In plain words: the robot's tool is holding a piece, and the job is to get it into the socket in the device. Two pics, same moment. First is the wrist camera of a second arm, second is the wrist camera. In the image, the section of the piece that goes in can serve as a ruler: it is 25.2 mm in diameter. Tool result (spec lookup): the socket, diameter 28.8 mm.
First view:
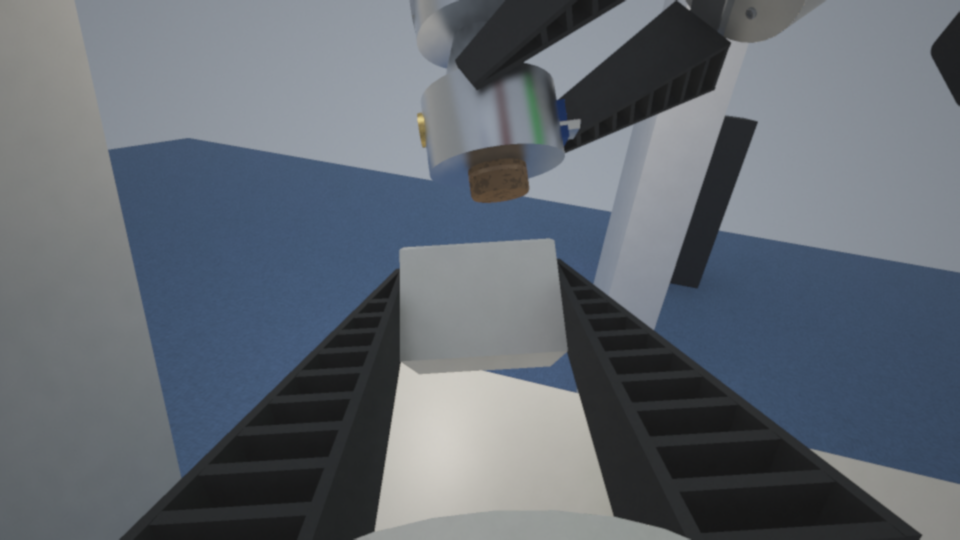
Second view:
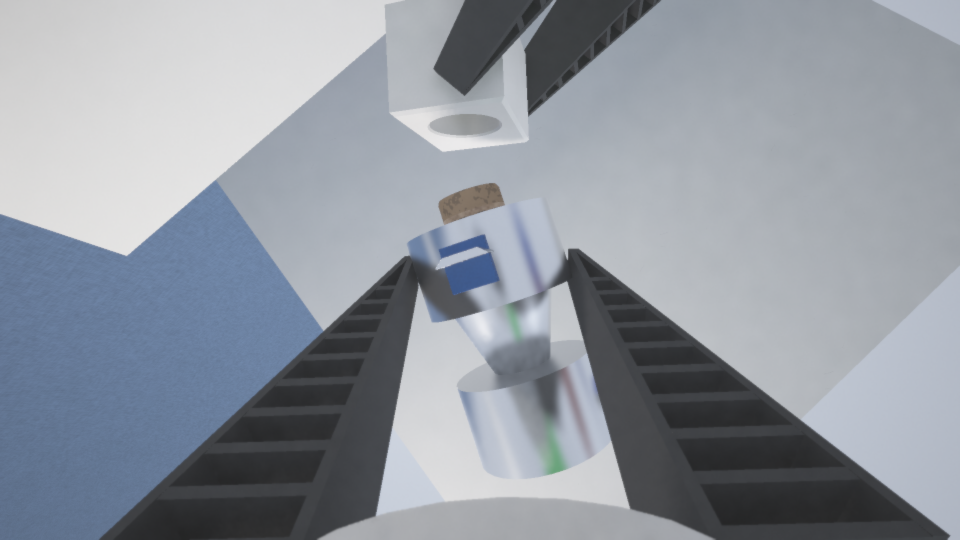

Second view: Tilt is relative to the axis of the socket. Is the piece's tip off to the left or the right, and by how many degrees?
The left, 15.5°
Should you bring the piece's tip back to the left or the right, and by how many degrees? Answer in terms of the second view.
The right, 15.5°
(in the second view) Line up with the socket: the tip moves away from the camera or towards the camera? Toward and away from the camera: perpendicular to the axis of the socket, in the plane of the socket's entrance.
away
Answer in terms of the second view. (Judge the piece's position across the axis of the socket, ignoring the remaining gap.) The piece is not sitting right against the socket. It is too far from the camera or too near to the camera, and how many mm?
Too near to the camera, by 6.1 mm.
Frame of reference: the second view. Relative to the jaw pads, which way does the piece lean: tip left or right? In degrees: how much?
left, 15.5°
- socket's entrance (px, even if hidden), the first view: [491, 260]
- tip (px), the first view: [500, 195]
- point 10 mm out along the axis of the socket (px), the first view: [489, 237]
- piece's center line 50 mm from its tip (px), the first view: [485, 83]
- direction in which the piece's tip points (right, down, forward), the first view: [0.13, 0.99, -0.07]
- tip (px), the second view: [467, 193]
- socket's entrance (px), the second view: [464, 126]
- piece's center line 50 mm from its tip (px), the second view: [506, 314]
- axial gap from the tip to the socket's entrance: 28.4 mm
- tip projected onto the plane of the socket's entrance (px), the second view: [464, 122]
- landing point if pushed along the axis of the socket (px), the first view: [505, 258]
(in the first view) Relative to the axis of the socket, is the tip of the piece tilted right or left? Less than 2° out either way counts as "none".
right
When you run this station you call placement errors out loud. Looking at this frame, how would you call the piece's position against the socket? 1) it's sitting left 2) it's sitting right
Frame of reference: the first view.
2
